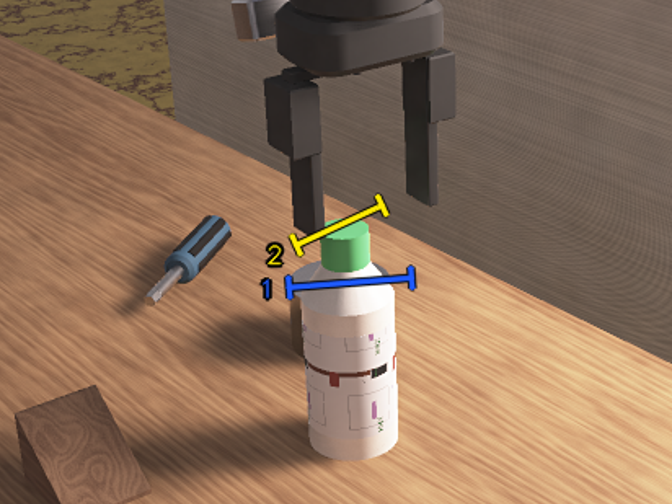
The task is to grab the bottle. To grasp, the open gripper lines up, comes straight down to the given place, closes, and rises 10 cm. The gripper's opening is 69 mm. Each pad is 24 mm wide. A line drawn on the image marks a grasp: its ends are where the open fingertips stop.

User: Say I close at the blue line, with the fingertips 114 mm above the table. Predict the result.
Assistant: It slips out of the fingers as they lift.
